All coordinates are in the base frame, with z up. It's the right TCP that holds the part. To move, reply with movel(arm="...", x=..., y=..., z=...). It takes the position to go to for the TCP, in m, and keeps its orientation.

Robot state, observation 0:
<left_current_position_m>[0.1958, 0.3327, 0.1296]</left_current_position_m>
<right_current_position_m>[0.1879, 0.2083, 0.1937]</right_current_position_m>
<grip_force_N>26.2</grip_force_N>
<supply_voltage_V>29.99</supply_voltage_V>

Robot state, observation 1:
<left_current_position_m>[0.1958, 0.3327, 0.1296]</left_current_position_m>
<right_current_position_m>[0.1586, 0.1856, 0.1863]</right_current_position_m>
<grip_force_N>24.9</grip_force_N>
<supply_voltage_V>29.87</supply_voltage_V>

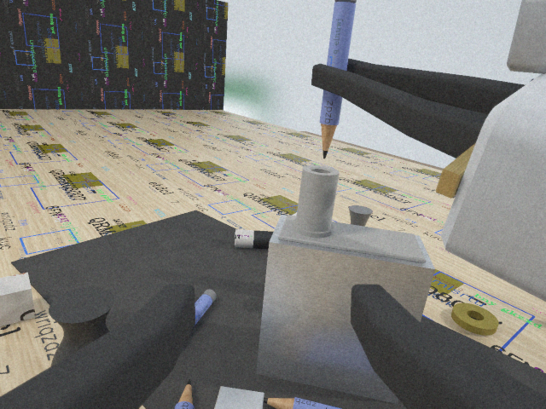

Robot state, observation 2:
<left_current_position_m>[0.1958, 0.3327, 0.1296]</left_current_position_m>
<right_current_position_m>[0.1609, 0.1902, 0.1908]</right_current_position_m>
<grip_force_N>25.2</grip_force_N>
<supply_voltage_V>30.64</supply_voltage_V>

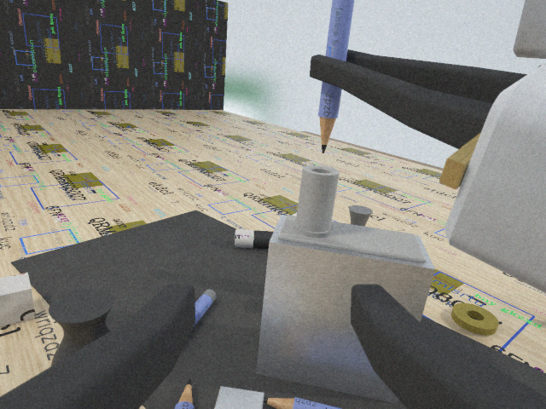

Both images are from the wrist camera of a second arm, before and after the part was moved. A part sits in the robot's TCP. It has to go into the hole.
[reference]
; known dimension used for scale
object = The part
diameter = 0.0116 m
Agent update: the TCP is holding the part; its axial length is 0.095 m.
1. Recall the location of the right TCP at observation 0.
[0.1879, 0.2083, 0.1937]
